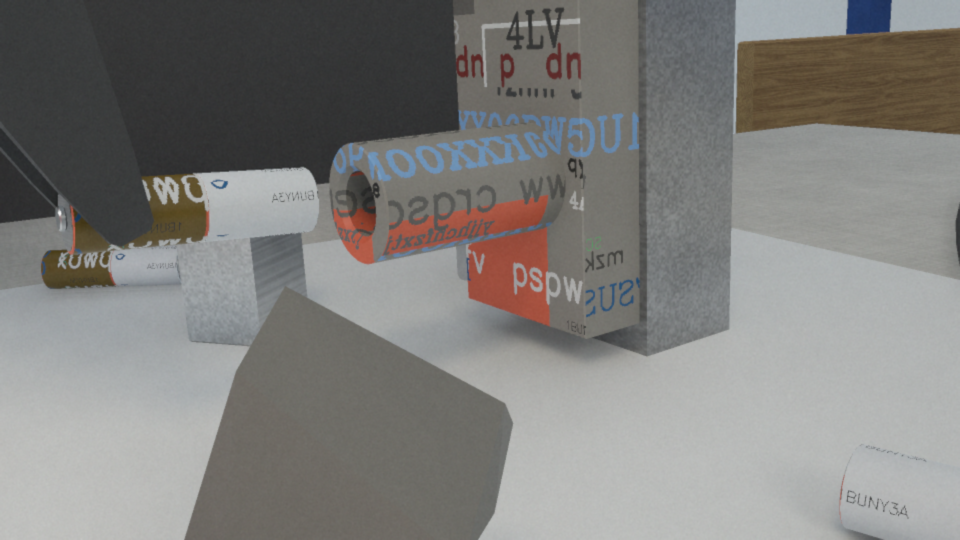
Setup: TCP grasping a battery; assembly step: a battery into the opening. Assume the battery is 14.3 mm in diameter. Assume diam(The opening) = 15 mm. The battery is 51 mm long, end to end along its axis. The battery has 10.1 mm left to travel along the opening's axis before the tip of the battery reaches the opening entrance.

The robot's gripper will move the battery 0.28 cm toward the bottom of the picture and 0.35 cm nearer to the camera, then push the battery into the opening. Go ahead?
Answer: Not yet. Swing the battery's tail end 4° toward the bottom of the picture, pivoting on its tip. Then make that move, and push it straight in.
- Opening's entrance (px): (356, 204)
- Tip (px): (307, 199)
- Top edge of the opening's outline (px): (351, 171)
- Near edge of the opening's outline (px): (372, 202)
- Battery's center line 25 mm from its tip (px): (194, 208)
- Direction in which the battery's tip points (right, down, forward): [0.83, -0.11, 0.54]
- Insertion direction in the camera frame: [0.81, -0.18, 0.56]
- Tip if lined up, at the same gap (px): (315, 211)
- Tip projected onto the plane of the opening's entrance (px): (347, 193)
